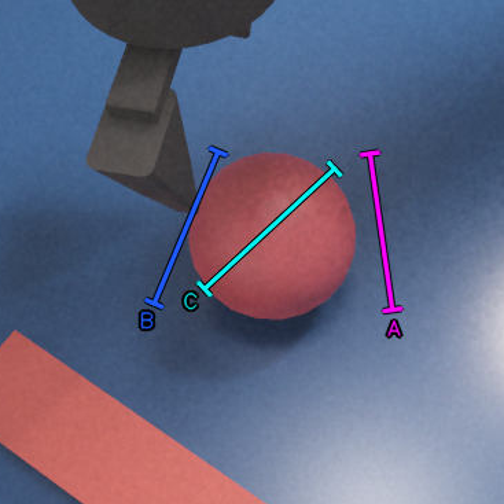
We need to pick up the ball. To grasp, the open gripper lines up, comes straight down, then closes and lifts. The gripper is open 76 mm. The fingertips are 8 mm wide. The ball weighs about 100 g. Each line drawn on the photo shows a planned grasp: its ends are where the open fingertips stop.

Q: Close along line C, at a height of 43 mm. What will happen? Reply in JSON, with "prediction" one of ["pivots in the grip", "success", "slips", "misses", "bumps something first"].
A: {"prediction": "success"}
